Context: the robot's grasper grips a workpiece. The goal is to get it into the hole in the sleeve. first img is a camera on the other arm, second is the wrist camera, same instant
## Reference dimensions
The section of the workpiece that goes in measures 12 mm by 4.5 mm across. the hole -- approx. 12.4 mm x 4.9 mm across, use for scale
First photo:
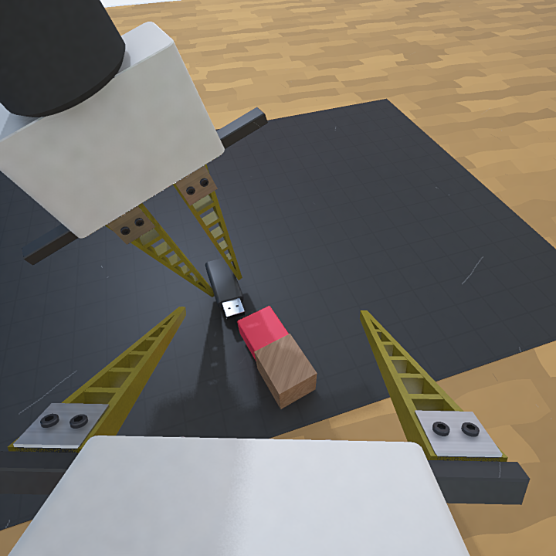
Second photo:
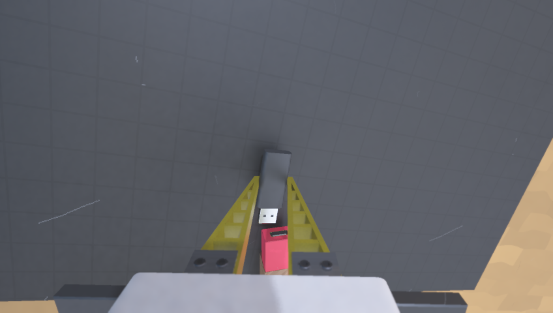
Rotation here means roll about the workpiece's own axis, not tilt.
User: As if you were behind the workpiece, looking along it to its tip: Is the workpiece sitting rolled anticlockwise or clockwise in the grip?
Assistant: Anticlockwise
